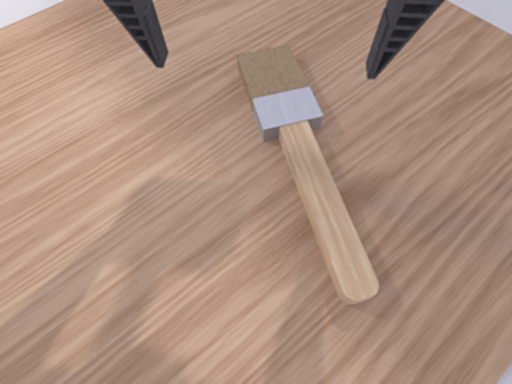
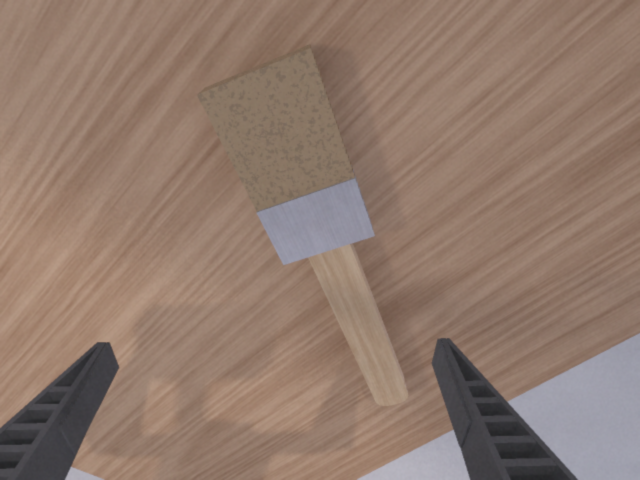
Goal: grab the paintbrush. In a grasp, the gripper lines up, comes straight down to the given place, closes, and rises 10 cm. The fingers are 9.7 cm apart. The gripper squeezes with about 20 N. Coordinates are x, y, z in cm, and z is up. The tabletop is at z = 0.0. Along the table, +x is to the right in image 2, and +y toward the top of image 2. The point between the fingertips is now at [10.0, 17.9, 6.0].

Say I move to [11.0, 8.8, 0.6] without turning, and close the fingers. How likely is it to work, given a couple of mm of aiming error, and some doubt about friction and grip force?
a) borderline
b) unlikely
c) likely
b
